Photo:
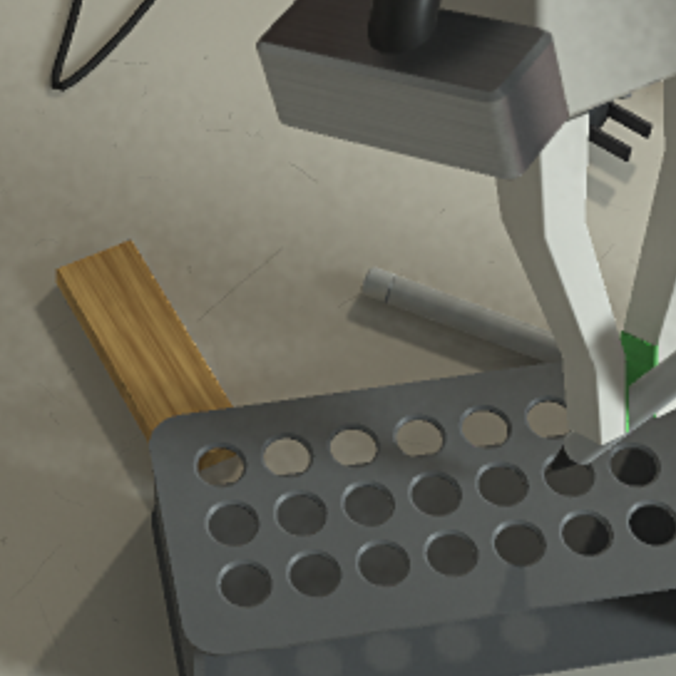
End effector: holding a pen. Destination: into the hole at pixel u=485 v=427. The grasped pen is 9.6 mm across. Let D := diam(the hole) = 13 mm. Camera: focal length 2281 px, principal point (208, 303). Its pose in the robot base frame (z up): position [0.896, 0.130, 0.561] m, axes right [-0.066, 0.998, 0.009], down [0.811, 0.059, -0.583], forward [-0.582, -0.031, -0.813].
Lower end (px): (547, 472)
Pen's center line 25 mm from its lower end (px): (592, 438)
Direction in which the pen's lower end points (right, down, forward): [-0.35, 0.42, 0.83]
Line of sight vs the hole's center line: 33 degrees
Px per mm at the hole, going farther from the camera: 2.9
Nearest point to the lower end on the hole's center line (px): (489, 407)
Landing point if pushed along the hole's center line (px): (542, 491)
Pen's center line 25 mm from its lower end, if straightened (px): (559, 423)
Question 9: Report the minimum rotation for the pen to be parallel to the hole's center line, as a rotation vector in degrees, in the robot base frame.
[21, -7, 0]
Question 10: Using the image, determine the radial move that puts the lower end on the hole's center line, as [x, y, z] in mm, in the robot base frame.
[-20.2, -15.8, 0.0]
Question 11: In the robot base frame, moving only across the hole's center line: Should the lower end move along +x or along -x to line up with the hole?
-x
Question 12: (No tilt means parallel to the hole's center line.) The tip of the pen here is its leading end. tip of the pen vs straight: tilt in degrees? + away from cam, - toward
+3°
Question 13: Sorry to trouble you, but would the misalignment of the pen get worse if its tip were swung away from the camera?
Yes
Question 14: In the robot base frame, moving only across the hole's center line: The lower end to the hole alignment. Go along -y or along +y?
-y
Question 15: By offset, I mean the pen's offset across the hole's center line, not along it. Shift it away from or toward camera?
Away
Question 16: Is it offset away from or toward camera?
Toward
